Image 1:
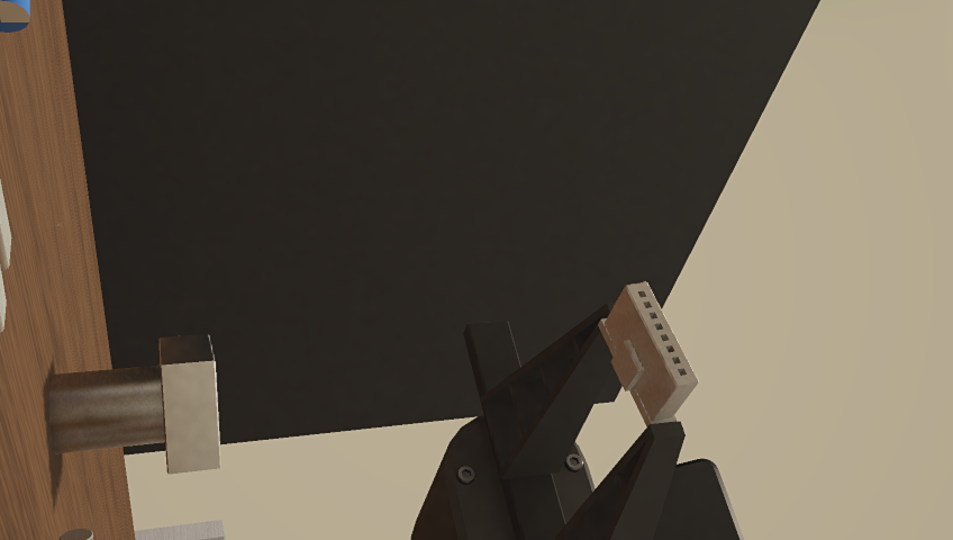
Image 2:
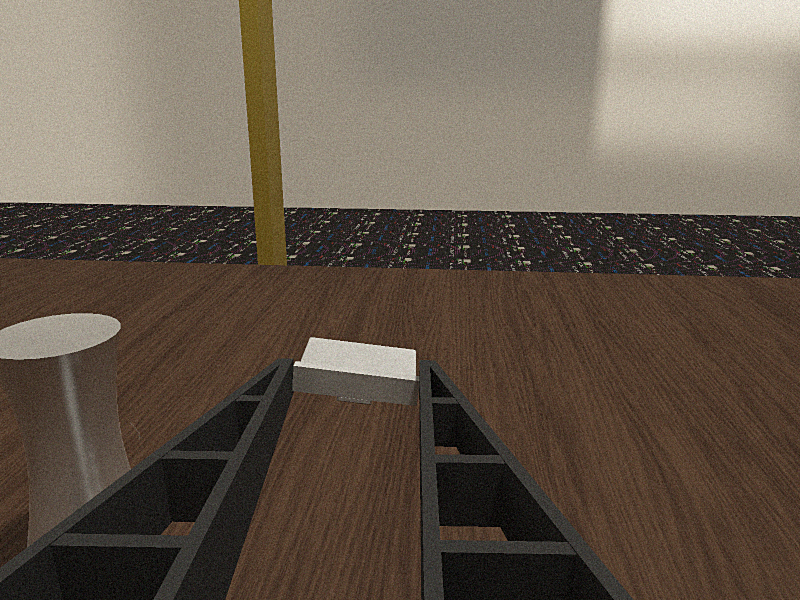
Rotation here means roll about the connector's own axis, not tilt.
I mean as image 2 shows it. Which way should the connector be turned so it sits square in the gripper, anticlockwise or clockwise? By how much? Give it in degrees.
anticlockwise, 7°
